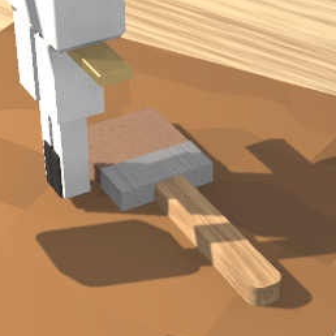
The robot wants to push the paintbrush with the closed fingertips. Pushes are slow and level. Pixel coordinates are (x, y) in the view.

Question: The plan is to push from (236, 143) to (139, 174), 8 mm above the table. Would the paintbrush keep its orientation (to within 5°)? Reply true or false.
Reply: false
